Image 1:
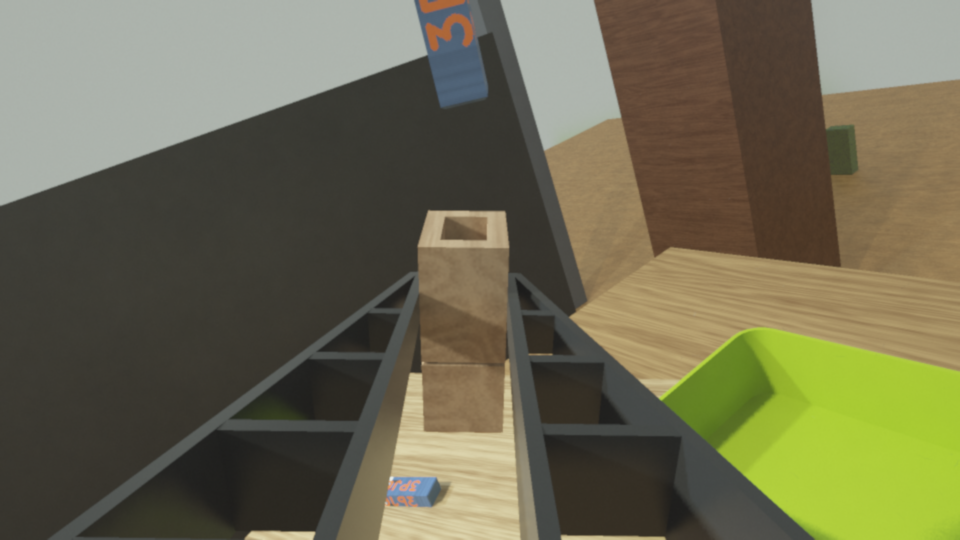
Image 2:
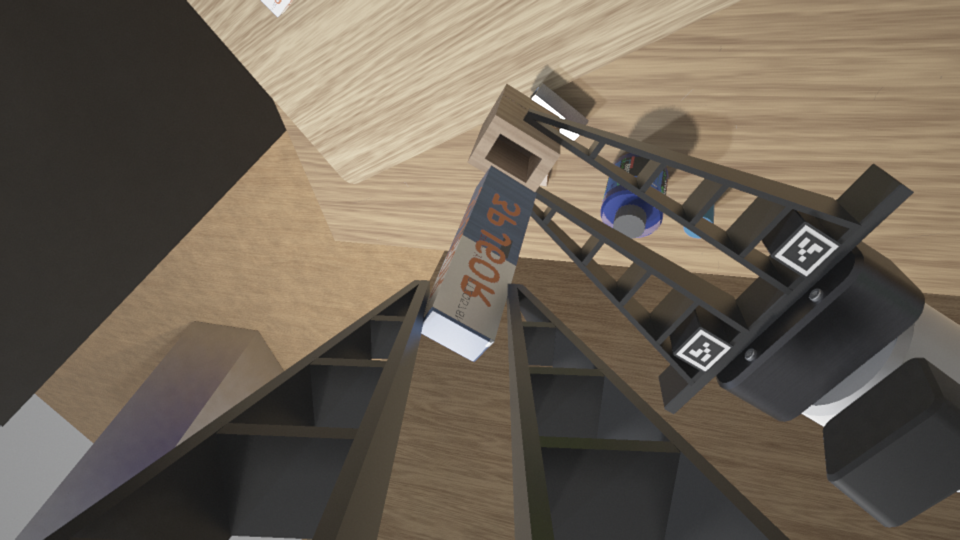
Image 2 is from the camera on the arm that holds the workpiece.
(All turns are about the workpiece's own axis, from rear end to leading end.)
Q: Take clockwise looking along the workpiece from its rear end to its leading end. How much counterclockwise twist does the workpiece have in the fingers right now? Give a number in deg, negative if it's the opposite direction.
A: -27
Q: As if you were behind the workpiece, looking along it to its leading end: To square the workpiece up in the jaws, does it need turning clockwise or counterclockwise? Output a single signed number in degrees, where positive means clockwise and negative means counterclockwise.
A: -27
